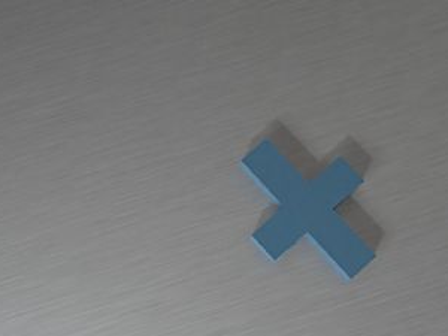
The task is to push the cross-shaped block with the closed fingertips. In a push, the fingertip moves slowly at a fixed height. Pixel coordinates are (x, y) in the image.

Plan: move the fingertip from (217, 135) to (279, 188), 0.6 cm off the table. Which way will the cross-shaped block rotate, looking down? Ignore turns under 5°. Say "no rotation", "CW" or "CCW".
no rotation
